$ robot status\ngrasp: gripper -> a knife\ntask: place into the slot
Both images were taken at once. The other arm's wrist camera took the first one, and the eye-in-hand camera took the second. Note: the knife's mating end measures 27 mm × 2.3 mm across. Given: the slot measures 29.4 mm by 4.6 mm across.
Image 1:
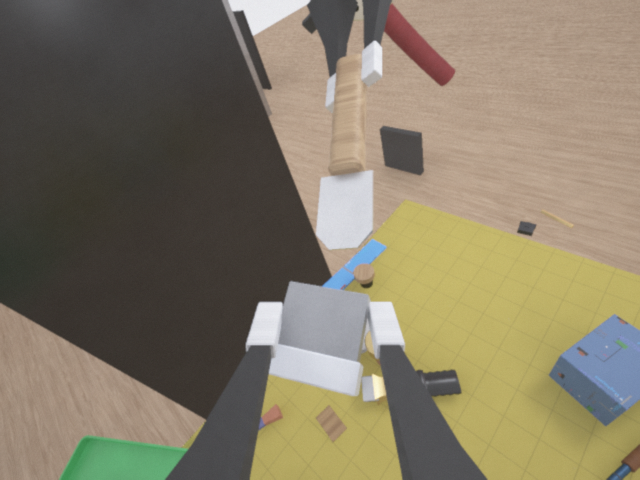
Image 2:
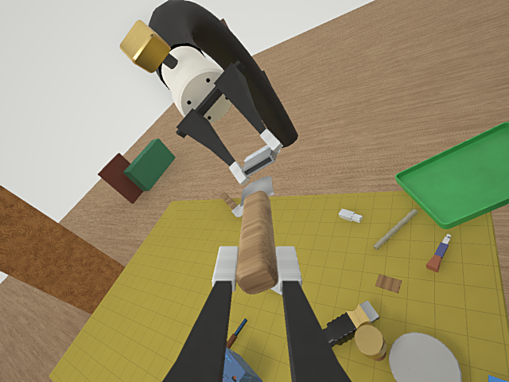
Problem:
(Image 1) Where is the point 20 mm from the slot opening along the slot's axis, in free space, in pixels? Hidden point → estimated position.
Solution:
(339, 246)
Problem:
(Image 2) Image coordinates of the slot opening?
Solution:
(257, 166)
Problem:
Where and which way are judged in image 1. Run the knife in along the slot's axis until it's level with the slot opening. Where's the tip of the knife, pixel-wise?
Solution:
(333, 294)
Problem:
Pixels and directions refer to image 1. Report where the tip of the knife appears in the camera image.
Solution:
(343, 248)
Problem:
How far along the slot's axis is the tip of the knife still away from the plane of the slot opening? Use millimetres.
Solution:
21.4 mm
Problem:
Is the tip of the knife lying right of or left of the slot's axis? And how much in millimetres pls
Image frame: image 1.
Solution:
Right, 1.7 mm
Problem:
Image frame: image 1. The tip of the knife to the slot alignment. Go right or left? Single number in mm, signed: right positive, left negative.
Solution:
-1.7
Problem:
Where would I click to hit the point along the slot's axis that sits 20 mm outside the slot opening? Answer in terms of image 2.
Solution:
(254, 174)
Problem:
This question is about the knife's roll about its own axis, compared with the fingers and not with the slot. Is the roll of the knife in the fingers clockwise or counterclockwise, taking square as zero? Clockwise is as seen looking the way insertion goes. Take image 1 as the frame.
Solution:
Counterclockwise
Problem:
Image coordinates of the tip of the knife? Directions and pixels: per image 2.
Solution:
(257, 180)
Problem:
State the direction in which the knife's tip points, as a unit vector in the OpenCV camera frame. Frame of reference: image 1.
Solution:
[-0.07, 0.90, -0.43]
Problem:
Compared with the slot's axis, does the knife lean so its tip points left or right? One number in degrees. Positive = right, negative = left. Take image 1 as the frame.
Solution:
9
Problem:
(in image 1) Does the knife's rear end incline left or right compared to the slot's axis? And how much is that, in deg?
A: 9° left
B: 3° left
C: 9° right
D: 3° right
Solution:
A
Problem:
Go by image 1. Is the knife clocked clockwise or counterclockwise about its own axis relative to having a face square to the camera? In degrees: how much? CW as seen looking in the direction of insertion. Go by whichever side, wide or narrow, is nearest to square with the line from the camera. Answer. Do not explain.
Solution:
Clockwise, 17°
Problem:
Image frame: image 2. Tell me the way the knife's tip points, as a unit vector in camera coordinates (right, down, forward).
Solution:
[0.01, -0.39, 0.92]
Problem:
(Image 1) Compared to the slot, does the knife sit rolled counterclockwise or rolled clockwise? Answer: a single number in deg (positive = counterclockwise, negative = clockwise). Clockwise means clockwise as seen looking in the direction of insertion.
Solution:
-7
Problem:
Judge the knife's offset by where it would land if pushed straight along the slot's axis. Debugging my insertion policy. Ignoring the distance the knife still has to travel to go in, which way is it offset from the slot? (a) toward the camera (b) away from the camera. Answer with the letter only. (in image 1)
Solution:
b
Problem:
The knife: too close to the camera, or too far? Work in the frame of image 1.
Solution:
Too far
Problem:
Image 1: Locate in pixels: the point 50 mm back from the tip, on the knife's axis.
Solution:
(347, 161)
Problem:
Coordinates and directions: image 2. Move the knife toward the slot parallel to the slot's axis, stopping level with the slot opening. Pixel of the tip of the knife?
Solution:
(260, 171)
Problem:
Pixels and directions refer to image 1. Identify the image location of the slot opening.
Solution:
(330, 290)
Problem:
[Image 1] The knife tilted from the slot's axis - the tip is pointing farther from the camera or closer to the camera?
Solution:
Closer
